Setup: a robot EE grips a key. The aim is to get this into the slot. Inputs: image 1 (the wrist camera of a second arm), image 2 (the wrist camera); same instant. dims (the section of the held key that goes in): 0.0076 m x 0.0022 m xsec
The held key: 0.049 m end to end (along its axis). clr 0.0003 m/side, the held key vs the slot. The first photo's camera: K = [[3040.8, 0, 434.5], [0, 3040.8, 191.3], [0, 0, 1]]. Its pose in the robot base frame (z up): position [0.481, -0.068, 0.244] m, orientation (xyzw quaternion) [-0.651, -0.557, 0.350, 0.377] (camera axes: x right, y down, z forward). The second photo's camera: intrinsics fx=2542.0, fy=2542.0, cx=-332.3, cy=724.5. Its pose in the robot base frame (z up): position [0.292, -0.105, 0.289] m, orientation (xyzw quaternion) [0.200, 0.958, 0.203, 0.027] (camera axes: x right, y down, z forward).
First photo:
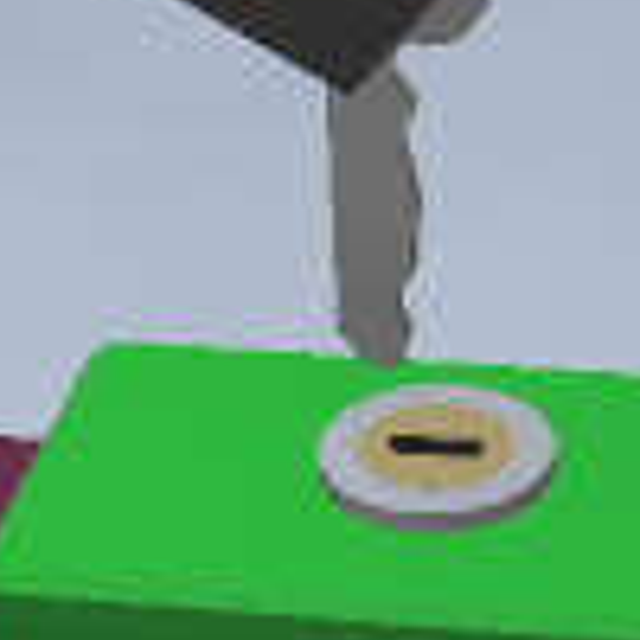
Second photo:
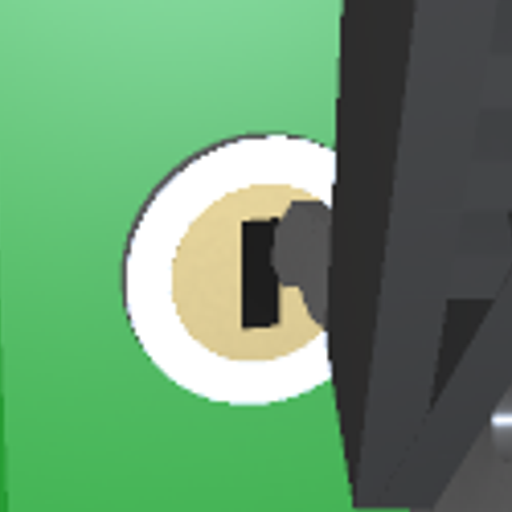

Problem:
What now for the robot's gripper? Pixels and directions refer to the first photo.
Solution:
Tilt the key's tail end 3° nearer to the camera, pivoting on its leading end. Twist it 6° anticlockwise, as seen from its tail end. Shift the key 4 mm to the right and 1 mm nearer to the camera. Then push it straight in.
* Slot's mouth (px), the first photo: [435, 446]
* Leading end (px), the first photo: [386, 362]
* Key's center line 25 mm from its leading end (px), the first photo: [375, 89]
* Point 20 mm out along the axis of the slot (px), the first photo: [427, 240]
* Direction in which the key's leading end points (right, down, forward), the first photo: [0.03, 0.90, 0.43]
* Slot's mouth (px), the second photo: [260, 273]
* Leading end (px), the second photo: [288, 246]
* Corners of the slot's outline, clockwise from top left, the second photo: [241, 220], [280, 217], [279, 325], [242, 329]
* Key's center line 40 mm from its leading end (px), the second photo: [502, 401]
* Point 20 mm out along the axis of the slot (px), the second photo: [333, 344]
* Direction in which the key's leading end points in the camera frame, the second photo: [-0.08, -0.39, 0.92]
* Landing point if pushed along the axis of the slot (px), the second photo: [261, 221]
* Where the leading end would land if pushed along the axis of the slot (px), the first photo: [390, 443]
